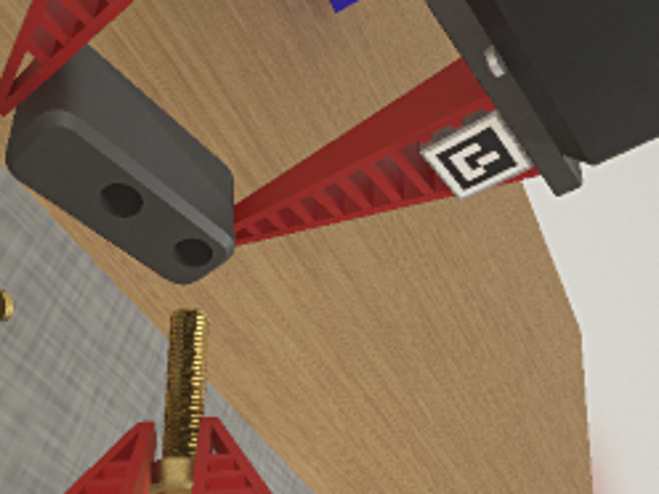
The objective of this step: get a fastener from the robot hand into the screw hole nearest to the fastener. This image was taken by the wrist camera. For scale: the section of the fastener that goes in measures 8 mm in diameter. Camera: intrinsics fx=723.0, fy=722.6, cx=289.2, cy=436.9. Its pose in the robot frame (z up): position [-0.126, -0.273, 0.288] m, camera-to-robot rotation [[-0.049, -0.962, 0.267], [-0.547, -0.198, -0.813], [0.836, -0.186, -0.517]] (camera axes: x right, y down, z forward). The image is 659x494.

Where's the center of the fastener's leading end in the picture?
(189, 317)
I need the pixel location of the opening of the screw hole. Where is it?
(192, 253)
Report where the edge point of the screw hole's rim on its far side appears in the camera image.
(192, 267)
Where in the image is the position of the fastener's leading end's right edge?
(208, 318)
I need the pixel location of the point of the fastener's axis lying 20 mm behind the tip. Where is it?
(185, 404)
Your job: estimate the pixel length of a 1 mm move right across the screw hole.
4.5
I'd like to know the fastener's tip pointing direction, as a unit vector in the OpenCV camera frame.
[-0.01, -0.92, 0.40]
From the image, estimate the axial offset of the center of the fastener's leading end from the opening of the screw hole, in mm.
22.0
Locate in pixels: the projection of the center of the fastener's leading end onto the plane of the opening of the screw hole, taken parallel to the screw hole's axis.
(191, 241)
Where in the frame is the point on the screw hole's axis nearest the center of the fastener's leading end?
(191, 328)
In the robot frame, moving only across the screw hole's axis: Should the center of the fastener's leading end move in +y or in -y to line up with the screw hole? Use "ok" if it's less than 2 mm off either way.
-y
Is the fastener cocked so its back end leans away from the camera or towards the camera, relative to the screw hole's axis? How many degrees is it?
8 degrees away
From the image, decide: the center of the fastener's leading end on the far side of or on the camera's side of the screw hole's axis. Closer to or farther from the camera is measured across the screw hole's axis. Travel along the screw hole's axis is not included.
camera's side
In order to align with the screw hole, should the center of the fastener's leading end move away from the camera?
yes
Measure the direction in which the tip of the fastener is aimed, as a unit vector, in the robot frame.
[0.99, -0.14, -0.04]
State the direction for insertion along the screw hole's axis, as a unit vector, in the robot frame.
[0.96, -0.22, -0.15]
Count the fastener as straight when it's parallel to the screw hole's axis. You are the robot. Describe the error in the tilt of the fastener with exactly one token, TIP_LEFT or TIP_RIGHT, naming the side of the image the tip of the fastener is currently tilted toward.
TIP_RIGHT
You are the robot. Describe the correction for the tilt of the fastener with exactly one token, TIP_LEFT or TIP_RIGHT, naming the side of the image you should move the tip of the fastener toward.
TIP_LEFT
